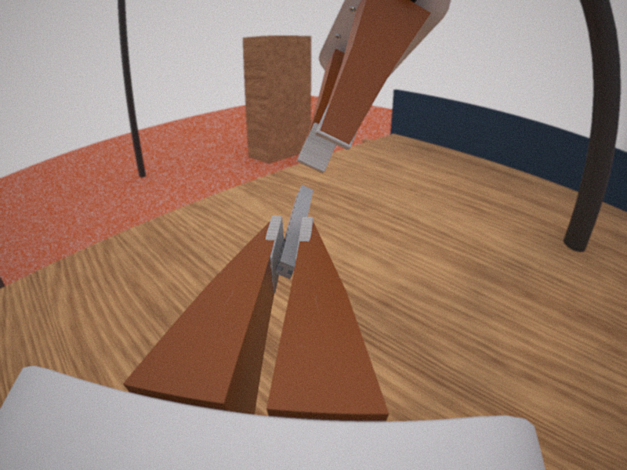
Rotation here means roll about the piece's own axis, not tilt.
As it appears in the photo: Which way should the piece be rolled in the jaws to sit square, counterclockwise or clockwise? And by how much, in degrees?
counterclockwise, 25 degrees

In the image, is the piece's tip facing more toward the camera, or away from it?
away
